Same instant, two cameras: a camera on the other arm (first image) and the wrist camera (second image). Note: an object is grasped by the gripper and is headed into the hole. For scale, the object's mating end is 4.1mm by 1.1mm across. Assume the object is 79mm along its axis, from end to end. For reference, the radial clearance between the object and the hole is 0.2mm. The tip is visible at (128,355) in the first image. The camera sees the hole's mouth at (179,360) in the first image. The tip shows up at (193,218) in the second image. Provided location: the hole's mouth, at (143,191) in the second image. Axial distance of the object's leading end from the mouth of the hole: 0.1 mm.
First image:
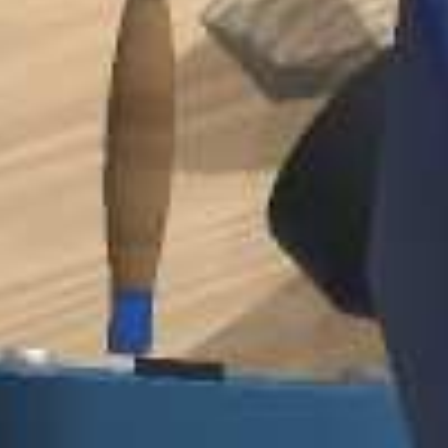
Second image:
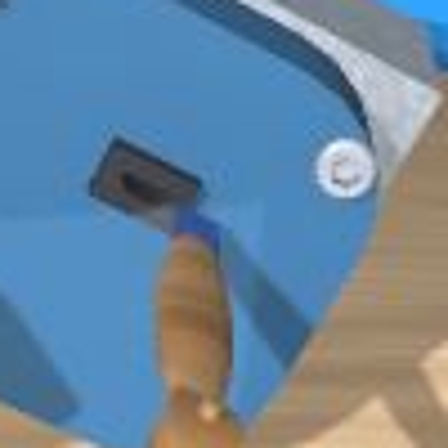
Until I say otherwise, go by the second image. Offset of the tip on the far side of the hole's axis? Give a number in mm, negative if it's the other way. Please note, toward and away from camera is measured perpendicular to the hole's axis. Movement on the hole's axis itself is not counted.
2.2
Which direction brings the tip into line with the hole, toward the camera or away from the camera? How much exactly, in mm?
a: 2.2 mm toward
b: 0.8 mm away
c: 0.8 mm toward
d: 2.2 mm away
a
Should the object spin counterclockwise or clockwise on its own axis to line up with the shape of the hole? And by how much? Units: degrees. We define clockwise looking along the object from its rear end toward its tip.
3° clockwise
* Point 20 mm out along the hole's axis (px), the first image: (190,148)
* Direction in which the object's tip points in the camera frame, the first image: [-0.06, 1.00, -0.07]
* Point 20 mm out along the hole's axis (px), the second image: (139,292)
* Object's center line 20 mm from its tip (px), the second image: (193,321)
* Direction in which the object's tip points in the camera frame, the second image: [-0.03, -0.55, 0.83]
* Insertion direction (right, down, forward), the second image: [-0.03, -0.55, 0.83]
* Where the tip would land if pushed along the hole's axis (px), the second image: (193,217)
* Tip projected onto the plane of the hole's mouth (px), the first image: (128,357)
